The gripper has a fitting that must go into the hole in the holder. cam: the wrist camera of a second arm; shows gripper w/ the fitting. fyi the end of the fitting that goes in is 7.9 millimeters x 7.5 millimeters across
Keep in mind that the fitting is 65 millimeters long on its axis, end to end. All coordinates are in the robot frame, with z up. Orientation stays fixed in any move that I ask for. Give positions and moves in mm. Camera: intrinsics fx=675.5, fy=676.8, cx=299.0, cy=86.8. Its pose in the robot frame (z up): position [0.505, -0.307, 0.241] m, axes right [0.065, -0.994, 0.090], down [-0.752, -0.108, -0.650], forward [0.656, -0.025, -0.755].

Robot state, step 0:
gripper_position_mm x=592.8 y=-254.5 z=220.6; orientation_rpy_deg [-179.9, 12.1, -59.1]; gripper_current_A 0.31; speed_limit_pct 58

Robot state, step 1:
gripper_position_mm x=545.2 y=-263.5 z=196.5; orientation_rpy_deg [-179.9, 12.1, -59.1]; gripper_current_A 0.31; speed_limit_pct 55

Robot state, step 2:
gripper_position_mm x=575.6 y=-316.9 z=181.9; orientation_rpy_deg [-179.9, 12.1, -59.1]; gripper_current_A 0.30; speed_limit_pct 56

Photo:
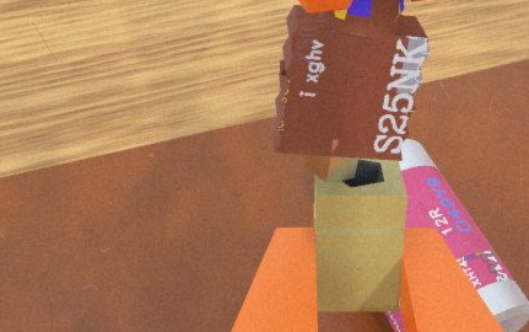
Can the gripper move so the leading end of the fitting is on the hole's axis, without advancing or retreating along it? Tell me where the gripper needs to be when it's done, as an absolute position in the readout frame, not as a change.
x=577.0 y=-321.3 z=181.8
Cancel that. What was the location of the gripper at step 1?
x=545.2 y=-263.5 z=196.5
